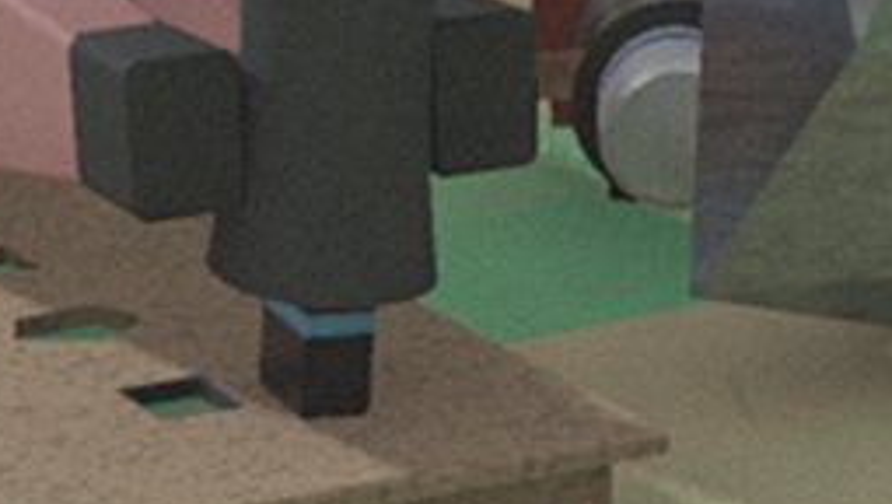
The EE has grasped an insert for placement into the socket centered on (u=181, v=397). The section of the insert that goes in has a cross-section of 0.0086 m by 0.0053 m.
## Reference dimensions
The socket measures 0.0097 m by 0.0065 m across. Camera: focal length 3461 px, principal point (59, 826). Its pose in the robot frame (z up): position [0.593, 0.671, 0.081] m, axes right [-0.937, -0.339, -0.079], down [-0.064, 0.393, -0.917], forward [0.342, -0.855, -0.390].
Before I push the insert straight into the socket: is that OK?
No. Swing the insert's back end 6° to the left and 3° away from the viewer, pivoting on its leading end. Move the insert 10 mm to the left and 5 mm away from the viewer. Then push it straight in.

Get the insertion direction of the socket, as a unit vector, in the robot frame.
[0.00, 0.00, -1.00]

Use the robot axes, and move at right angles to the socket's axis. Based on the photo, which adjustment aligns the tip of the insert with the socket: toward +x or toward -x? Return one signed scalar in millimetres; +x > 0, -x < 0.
11

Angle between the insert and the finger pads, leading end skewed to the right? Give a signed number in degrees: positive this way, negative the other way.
-5

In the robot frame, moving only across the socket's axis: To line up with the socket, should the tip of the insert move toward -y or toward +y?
-y

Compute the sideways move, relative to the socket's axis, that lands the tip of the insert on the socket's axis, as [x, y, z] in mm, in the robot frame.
[10.7, -2.0, 0.0]

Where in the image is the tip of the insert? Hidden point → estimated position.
(313, 399)

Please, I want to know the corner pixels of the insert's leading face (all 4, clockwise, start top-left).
(260, 384), (324, 379), (366, 415), (300, 420)

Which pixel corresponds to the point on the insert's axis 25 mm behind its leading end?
(334, 54)

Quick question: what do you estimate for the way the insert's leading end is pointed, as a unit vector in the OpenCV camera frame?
[-0.03, 0.90, 0.44]

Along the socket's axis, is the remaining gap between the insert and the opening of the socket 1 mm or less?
yes

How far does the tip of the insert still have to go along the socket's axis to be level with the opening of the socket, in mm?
1 mm

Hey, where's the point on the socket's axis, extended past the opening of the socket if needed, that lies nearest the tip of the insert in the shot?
(180, 388)

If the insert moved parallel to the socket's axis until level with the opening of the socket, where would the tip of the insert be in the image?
(313, 409)
